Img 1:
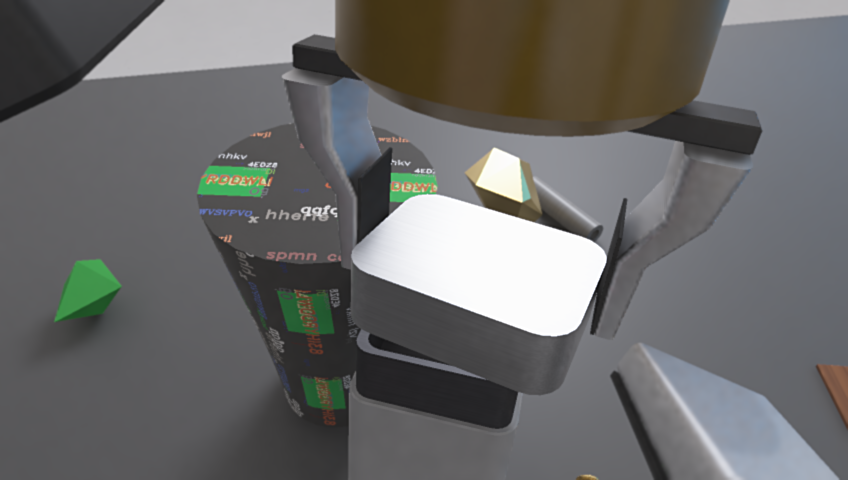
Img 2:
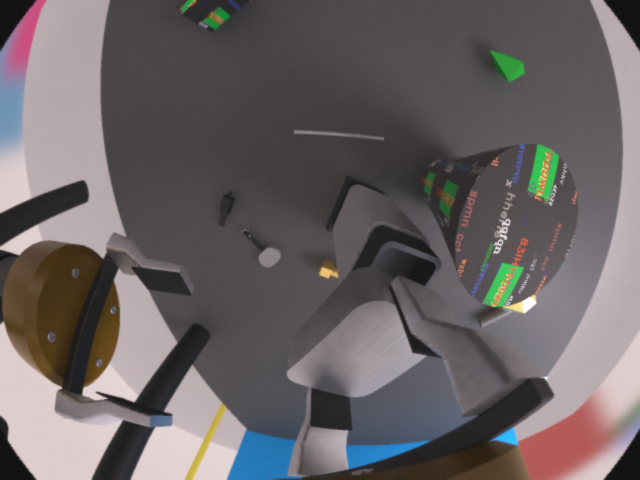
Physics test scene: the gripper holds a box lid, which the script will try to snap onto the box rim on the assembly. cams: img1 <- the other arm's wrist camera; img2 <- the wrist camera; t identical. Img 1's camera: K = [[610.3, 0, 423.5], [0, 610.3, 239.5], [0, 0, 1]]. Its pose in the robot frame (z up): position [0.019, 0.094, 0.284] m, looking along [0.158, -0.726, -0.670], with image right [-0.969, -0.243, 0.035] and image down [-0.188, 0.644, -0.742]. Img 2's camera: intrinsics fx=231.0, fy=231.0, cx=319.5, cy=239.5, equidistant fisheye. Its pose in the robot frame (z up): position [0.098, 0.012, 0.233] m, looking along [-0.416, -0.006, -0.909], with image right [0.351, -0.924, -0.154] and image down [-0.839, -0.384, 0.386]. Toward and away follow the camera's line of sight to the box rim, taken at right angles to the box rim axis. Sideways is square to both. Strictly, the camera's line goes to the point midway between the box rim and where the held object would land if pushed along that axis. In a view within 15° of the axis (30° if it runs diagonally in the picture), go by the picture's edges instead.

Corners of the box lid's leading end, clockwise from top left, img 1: [414, 241], [596, 301], [553, 406], [337, 321]
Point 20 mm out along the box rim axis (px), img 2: [403, 314]
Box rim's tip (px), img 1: [447, 326]
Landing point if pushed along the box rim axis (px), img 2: [352, 293]
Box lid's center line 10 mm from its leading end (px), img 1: [477, 282]
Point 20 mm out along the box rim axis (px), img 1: [453, 278]
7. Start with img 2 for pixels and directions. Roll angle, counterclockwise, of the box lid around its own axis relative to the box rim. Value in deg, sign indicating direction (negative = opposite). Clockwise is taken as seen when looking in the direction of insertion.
-12.3
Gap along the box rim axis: 26.0 mm
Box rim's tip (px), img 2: [393, 289]
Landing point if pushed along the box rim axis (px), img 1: [462, 377]
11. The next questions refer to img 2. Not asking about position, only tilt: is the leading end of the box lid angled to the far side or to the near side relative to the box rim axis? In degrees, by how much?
0.0°
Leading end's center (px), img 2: [359, 328]
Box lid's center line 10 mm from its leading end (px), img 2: [362, 345]
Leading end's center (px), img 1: [473, 310]
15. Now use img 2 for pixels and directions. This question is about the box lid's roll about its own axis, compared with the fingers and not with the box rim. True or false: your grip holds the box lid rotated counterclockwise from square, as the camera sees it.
False
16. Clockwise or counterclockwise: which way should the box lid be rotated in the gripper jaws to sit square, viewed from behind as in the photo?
Counterclockwise
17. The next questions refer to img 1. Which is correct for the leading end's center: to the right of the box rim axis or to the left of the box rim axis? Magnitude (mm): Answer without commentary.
7.1 mm right
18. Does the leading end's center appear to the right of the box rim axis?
Yes
